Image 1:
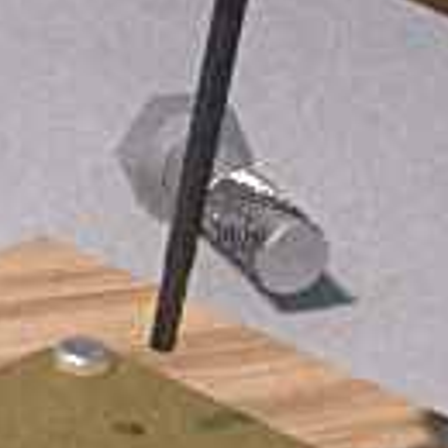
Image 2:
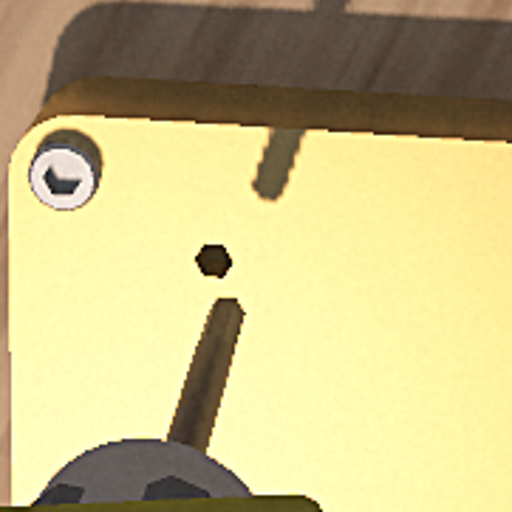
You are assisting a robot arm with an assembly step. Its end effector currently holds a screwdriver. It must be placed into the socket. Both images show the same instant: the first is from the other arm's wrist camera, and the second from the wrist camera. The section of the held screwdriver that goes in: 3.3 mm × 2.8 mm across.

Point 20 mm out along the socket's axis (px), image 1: [150, 269]
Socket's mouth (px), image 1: [129, 428]
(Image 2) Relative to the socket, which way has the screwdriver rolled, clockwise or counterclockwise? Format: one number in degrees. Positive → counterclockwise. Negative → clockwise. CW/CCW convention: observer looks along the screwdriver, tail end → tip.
2
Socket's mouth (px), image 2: [213, 261]
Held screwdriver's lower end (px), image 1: [161, 348]
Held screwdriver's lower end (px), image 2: [227, 311]
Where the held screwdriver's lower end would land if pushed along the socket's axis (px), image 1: [149, 438]
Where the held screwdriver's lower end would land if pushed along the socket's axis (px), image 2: [243, 261]
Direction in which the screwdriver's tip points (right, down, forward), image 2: [0.20, -0.14, 0.97]
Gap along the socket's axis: 11 mm
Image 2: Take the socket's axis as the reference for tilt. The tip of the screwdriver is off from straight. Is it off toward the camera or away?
away
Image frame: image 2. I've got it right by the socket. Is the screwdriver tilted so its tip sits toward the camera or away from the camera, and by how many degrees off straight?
Tip away from the camera, 4°
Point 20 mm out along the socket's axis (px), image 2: [180, 352]
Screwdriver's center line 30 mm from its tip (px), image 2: [184, 452]
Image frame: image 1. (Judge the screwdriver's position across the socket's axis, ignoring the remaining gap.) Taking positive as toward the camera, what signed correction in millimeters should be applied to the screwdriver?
-1 mm
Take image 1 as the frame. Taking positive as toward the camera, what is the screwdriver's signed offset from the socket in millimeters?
+1 mm
